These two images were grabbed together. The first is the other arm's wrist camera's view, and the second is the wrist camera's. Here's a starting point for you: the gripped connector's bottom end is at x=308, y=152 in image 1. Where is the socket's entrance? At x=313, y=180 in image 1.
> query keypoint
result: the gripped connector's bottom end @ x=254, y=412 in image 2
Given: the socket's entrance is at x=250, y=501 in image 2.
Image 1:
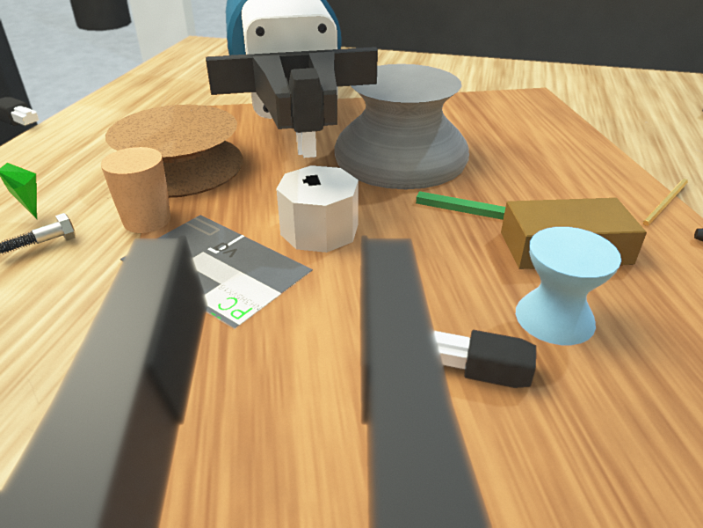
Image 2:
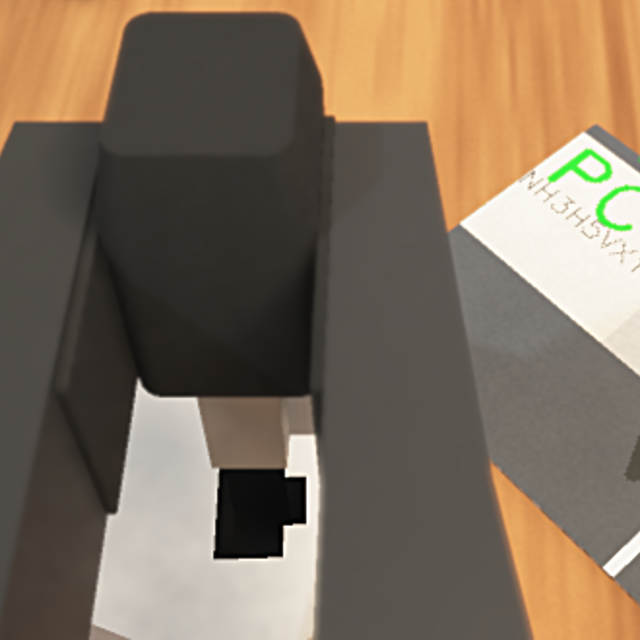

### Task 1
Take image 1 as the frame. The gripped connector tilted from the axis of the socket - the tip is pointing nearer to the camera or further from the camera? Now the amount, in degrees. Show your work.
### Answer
If it were straight, the gripped connector would be seen about 64° from end-on
It's seen about 62° from end-on
Its tail end leans 64 - 62 = 2° nearer to the camera, so its tip points further from the camera
Answer: Further, 2 deg
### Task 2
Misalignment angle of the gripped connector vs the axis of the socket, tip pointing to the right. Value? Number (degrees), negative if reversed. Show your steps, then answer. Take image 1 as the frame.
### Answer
Tip at x=308, y=152
30 mm back along its center line: x=305, y=96
If it were straight, that would be at x=305, y=95
The difference has a component of 0.1 px to the right
At about 2.07 px/mm, that's 0.1 / 2.07 = 0.0 mm
Its tail end leans asin(0.0 / 30) = 0° that way
Answer: 0
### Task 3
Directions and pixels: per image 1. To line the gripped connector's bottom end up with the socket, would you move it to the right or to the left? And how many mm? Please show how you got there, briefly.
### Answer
Tip at x=308, y=152, socket at x=313, y=180
Gap along the axis ≈ 17.0 mm
Pushed straight in, it lands at x=309, y=181
Its miss has a component of 3.2 px to the left
Scale that way ≈ 1.87 px/mm
Offset = 3.2 / 1.87 = 1.7 mm
Answer: Right, 1.7 mm
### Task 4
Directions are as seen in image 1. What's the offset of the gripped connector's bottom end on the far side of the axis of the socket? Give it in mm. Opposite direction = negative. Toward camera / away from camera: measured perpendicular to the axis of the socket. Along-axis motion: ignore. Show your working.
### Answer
Image 1: tip at x=308, y=152, socket at x=313, y=180
Image 2: tip at x=254, y=412, socket at x=250, y=501
Let g be the gap along the axis, d the offset away from image 1's camera, and s the offset to the right in image 1
s ≈ -1.7 mm
In image 1 it looks 14.5 mm out along the axis: 0.88 g + 0.48 d = 14.5
In image 2 it looks 7.6 mm out along the axis: 0.43 g - 0.84 d + 0.32 s = 7.6
Solving: g = 17.0 mm, d = -1.0 mm
Answer: -1.0
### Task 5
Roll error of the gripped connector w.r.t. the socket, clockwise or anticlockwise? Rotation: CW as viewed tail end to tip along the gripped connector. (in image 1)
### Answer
Clockwise
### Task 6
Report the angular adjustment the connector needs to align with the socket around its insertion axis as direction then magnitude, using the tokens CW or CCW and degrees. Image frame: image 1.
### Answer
CCW 2
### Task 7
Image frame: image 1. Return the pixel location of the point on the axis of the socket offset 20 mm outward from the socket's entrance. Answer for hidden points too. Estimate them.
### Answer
x=311, y=145
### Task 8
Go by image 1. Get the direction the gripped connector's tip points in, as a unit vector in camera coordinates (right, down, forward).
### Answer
[-0.01, 0.77, 0.63]
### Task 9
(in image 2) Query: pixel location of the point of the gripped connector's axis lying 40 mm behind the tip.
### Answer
x=206, y=90
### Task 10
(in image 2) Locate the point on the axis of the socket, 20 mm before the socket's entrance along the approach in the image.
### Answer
x=230, y=402
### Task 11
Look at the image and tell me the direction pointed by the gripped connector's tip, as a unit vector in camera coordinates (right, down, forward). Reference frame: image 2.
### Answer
[0.00, 0.67, 0.74]
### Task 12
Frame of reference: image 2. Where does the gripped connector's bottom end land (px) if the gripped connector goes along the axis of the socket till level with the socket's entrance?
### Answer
x=269, y=494
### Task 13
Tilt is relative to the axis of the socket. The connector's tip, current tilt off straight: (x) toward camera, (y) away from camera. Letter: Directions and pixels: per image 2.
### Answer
x
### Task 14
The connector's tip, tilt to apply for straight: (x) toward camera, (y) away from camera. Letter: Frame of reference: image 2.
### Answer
y
